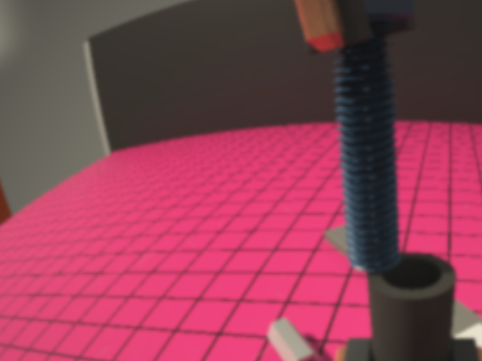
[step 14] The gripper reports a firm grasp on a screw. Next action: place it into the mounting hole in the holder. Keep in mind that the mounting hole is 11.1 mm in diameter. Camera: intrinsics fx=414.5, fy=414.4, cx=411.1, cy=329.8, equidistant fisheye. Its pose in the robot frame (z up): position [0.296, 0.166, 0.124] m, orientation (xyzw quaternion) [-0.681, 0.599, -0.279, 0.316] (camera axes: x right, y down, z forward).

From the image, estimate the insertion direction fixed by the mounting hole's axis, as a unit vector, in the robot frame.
[-0.01, 0.00, -1.00]
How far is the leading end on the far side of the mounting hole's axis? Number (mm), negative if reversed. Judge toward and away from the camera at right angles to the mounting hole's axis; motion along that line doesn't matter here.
4.2
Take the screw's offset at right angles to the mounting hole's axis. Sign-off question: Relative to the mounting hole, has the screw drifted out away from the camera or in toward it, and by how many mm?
Out away from the camera, 4.2 mm
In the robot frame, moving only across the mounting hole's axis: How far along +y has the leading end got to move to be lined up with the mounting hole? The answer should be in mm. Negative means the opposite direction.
-7.4
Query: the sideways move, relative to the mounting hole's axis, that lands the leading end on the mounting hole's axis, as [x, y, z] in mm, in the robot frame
[-2.9, -7.4, 0.0]
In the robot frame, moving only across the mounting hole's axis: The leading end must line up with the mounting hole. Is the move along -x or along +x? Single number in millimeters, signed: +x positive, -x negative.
-2.9
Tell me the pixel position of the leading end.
(374, 260)
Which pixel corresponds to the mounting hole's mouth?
(411, 273)
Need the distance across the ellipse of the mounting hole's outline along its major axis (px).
61 px
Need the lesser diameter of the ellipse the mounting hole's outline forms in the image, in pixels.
32 px
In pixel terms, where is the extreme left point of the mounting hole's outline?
(381, 274)
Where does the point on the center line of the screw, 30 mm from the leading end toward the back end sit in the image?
(365, 98)
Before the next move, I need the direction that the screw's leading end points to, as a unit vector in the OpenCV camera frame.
[0.01, 0.78, 0.63]
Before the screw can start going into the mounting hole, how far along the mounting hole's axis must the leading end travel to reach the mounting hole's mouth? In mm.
0.5 mm
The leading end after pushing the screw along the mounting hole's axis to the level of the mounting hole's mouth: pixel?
(374, 262)
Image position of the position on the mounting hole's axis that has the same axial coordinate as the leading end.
(411, 270)
